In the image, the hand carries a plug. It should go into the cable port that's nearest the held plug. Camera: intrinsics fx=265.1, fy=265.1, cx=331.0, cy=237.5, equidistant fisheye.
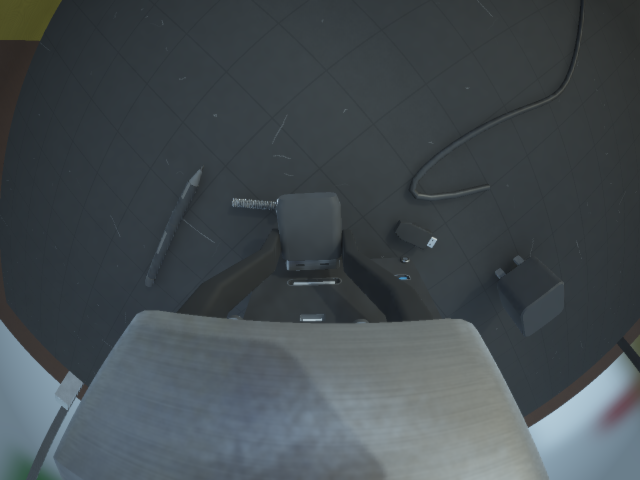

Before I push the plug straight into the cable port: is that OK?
Yes. It's lined up and straight, so guide it straight in.

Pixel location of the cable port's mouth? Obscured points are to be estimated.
(314, 281)

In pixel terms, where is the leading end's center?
(313, 267)

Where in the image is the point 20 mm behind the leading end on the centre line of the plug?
(310, 237)

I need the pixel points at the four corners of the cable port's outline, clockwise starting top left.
(289, 279), (339, 278), (340, 283), (288, 285)

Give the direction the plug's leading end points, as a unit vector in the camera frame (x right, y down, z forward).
[0.03, 0.89, 0.45]

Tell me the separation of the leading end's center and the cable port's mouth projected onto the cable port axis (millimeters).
10

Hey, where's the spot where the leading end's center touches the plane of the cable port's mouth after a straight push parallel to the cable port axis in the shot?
(314, 281)

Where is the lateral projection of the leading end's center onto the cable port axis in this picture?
(313, 267)
